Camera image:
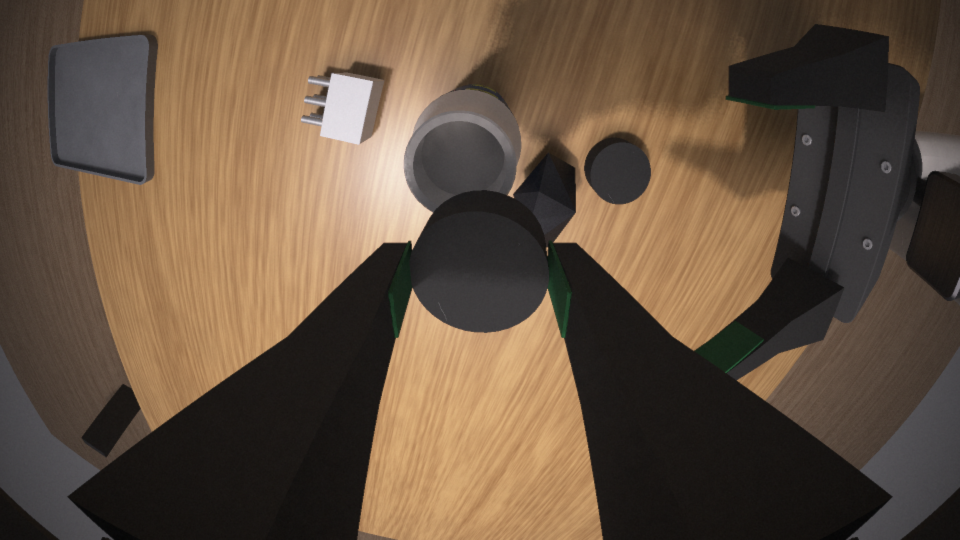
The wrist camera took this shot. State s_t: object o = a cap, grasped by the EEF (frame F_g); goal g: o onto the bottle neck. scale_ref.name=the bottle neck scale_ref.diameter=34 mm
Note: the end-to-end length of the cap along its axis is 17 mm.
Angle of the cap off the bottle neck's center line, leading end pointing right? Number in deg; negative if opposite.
+4.1

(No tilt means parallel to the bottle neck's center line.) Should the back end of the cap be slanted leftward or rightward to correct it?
It should be slanted rightward.

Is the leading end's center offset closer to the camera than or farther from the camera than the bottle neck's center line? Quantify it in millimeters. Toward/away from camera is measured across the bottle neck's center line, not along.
farther, 24 mm

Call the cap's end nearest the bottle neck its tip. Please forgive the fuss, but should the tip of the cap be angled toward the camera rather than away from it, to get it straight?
No

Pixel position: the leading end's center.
(483, 249)

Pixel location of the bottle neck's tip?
(459, 167)

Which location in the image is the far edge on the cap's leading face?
(476, 299)

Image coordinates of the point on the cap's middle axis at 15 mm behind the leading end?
(478, 273)

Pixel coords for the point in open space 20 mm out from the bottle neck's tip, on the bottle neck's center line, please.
(453, 186)

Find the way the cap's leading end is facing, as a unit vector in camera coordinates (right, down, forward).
[0.10, -0.50, 0.86]

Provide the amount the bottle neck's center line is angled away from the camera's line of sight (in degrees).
14.2°

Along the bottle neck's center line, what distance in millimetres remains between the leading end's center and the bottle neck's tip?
Can't tell exactly from nearly end-on: probably 0 to 7 mm. A look from the side would settle it.

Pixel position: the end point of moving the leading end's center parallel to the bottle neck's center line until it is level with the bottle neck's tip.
(483, 244)
